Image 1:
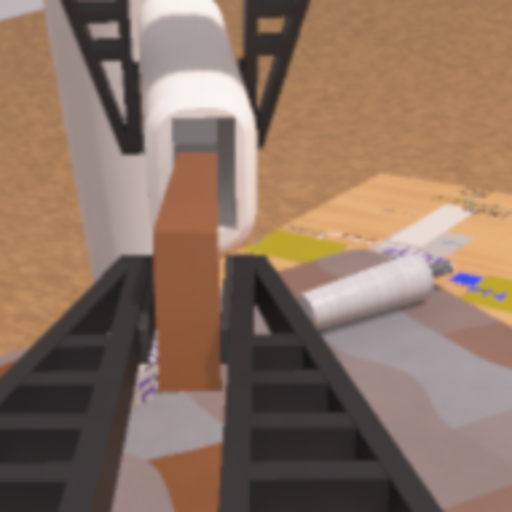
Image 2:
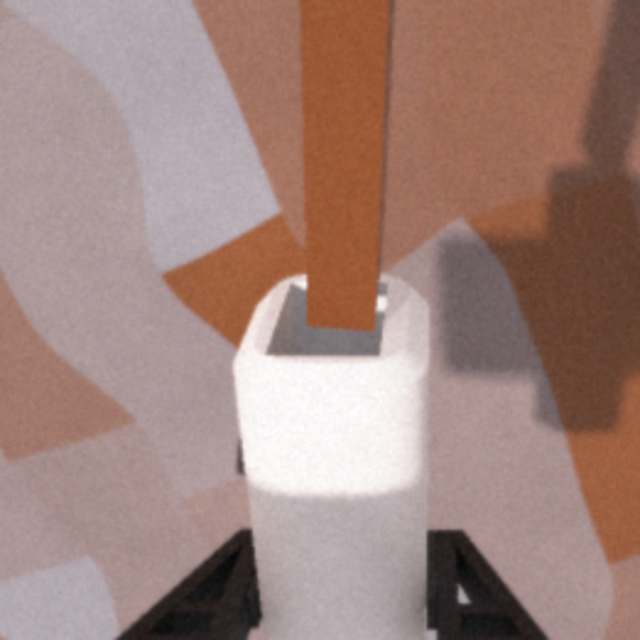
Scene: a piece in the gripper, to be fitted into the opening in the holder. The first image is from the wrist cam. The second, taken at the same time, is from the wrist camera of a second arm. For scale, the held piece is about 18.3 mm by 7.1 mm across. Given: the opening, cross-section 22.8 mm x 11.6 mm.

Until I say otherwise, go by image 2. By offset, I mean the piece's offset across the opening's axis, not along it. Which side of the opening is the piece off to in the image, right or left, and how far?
Right, 1.9 mm
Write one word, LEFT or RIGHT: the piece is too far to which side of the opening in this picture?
RIGHT
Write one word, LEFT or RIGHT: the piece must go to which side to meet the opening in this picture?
LEFT
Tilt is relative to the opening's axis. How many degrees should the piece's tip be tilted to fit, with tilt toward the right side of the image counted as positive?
3°
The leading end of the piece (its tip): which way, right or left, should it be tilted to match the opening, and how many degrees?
Right, 3°
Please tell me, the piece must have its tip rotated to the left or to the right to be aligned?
To the right.
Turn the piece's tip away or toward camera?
toward
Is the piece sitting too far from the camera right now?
Yes
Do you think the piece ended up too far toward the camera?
No
